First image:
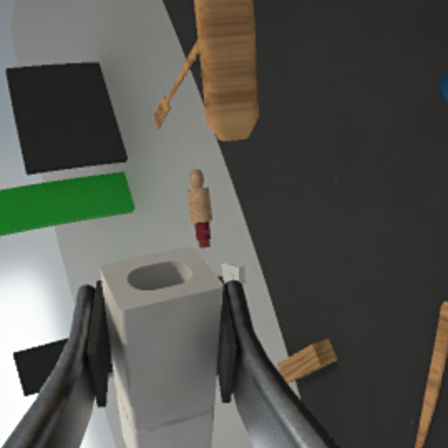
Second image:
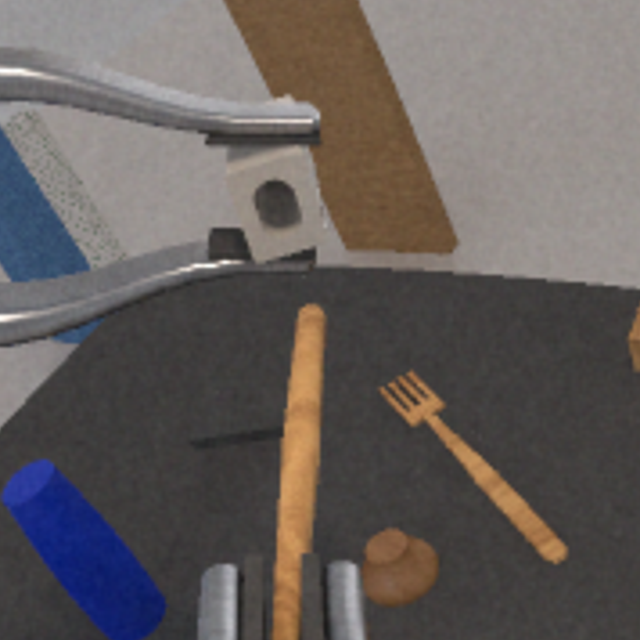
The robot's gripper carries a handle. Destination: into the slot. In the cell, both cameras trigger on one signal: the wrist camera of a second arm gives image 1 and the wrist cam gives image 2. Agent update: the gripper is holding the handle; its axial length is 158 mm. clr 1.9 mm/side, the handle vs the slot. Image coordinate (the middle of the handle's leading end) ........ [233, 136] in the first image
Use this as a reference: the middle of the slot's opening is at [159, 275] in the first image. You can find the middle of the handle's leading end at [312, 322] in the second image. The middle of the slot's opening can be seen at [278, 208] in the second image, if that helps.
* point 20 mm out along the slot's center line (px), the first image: [156, 184]
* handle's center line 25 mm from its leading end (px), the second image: [308, 367]
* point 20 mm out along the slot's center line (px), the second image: [280, 240]
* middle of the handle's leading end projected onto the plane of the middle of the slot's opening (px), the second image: [305, 271]
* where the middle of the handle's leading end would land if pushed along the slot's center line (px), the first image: [226, 257]
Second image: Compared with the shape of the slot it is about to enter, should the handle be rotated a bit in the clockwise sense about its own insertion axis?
No
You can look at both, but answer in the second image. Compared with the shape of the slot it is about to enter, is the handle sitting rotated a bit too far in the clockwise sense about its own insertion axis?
Yes
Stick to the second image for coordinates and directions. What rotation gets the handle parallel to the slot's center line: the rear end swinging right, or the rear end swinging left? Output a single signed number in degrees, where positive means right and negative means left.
4
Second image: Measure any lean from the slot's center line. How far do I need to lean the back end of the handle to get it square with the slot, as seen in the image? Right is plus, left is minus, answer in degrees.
4°
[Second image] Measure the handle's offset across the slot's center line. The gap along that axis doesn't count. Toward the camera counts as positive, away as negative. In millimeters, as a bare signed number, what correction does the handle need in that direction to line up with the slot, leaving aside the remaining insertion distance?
15.1
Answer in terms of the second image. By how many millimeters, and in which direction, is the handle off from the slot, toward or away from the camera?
15.1 mm away from the camera
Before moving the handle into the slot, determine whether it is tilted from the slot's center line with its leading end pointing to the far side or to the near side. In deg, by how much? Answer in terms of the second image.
7 degrees to the far side
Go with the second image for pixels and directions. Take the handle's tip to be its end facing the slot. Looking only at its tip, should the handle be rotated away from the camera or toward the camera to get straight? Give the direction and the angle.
Toward the camera, 7°
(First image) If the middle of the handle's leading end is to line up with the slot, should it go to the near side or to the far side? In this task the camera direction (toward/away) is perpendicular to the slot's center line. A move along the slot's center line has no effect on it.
near side
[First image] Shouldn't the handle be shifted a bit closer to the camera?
Yes
